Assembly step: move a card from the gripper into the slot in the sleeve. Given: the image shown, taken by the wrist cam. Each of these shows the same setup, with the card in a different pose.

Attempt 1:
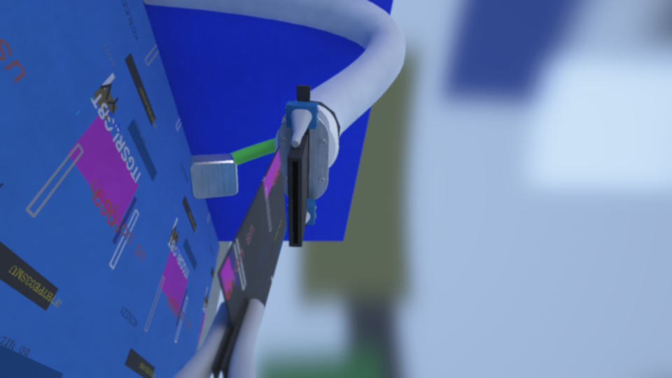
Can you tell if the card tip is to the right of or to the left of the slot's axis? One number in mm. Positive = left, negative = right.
8.9
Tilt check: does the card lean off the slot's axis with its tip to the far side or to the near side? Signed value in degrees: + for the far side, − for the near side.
-8
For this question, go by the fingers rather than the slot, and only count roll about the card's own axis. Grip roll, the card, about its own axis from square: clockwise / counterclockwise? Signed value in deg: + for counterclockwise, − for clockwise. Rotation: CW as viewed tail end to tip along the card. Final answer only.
0
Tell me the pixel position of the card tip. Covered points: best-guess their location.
(283, 190)
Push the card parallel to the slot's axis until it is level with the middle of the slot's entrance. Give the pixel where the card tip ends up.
(285, 182)
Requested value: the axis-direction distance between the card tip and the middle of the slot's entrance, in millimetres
10.9

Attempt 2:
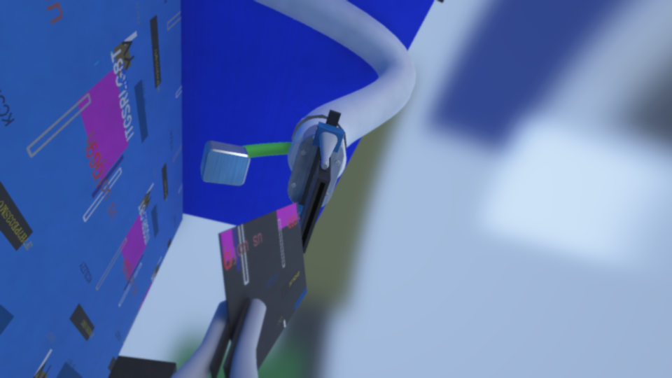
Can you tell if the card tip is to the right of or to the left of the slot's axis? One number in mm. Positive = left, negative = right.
3.3
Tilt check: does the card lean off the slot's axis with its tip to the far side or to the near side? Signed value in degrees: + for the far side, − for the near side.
19
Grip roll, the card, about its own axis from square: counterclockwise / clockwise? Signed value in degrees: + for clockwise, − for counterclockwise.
-6
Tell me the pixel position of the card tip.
(301, 247)
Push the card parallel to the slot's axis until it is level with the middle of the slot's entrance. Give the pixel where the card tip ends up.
(306, 216)
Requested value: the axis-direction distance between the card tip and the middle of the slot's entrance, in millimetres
36.8

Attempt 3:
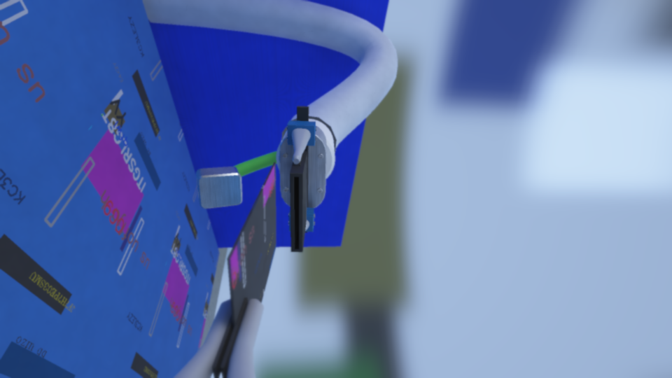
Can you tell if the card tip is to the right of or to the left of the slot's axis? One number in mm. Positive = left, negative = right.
14.1
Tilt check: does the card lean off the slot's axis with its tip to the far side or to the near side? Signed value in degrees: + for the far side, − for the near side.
0
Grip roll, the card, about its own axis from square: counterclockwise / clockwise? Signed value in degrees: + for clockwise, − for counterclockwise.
3
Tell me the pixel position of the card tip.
(275, 206)
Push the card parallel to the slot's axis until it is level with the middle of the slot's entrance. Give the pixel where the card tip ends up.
(282, 186)
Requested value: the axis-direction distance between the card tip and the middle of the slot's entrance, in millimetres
30.0
